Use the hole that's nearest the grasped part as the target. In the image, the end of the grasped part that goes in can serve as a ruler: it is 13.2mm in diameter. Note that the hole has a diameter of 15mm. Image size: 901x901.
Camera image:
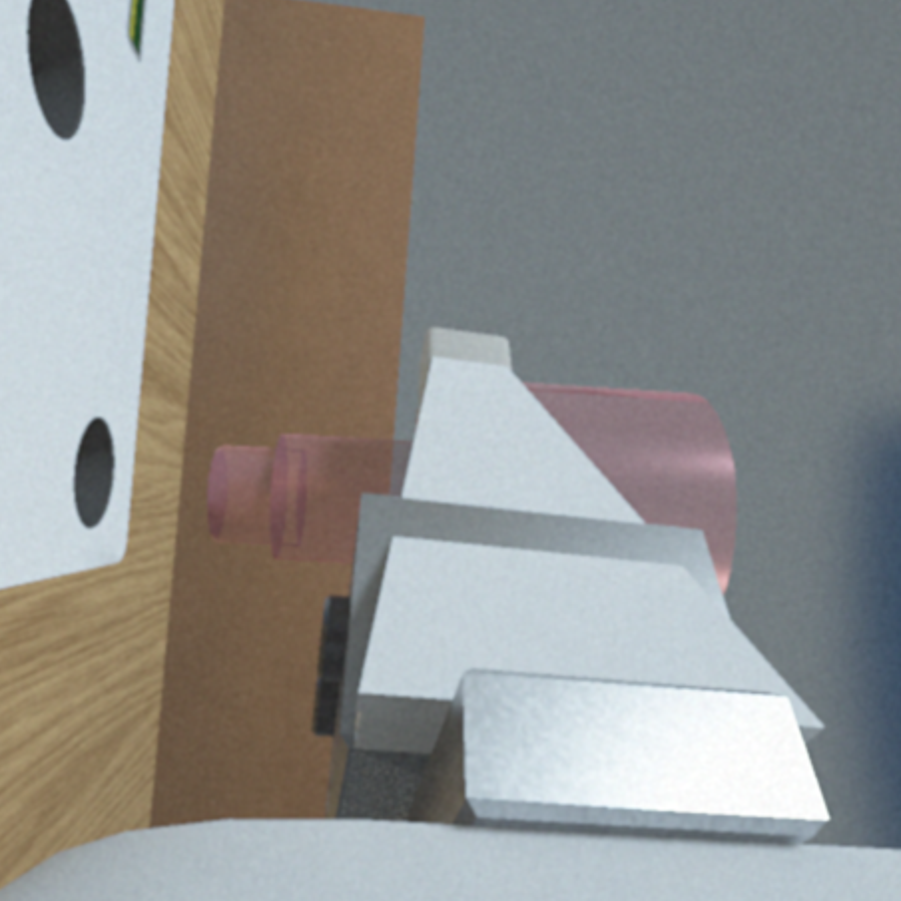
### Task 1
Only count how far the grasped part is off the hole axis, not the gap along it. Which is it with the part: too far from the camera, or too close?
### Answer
Too close to the camera, 4 mm.
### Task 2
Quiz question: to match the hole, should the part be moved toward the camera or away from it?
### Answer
Away from it
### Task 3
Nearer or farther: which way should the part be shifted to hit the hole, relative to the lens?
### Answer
Farther
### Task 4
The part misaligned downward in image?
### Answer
Yes
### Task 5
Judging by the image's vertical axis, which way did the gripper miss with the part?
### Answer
Down
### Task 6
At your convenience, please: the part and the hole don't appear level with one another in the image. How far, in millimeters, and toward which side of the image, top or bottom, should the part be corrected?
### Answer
Toward the top, 2 mm
